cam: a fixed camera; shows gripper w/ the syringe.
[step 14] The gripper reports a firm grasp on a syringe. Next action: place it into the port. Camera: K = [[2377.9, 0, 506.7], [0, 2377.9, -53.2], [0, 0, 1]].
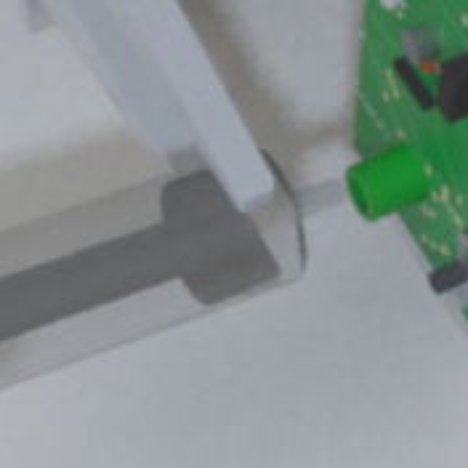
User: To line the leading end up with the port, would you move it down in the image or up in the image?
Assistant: Down

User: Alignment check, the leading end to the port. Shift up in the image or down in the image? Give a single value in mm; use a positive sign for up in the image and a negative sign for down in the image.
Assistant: -1.9

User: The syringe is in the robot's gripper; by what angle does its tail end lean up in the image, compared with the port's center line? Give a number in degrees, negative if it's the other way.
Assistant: 3.8

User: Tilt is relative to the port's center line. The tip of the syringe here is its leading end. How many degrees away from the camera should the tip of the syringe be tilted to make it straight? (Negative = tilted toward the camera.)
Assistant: -5.8°

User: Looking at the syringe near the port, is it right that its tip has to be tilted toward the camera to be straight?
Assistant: Yes

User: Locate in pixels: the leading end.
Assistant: (341, 189)

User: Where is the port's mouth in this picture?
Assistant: (358, 195)

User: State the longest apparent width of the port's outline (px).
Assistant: 37 px

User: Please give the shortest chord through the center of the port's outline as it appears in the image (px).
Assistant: 11 px

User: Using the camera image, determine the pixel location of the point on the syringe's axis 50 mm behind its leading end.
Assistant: (54, 290)

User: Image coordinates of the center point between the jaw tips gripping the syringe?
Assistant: (263, 244)

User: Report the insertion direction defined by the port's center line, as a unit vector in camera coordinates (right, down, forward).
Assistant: [0.85, -0.34, 0.40]

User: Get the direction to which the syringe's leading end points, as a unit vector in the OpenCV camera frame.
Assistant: [0.84, -0.26, 0.48]

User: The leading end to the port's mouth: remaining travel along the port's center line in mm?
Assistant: 3.3 mm

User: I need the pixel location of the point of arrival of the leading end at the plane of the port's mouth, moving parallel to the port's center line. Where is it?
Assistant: (358, 182)

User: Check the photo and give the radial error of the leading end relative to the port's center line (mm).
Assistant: 3.6 mm
